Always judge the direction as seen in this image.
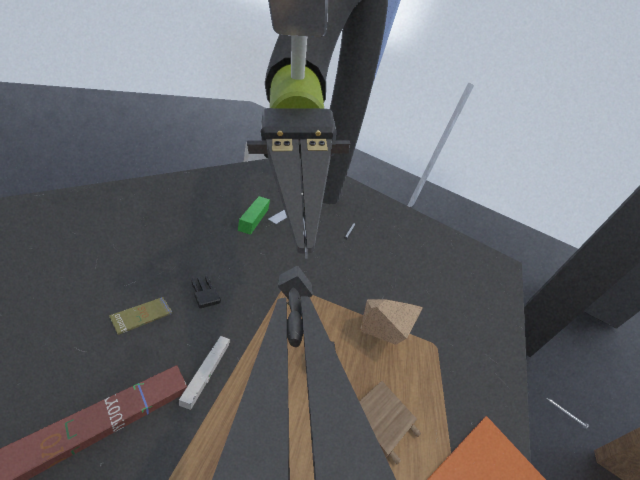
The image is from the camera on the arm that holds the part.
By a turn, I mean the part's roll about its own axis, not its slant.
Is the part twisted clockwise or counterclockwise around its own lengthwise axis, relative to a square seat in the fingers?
counterclockwise
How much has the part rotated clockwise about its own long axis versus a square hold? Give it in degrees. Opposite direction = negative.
-30
